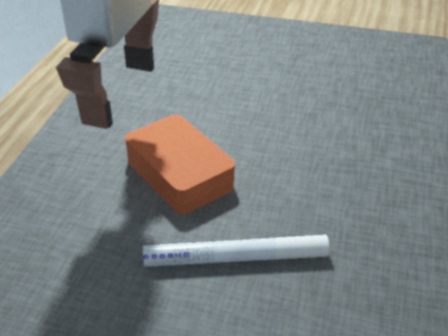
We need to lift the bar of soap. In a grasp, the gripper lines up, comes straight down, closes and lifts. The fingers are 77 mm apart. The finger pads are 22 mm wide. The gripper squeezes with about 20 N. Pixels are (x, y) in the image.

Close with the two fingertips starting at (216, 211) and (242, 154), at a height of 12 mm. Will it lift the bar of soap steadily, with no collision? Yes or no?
No
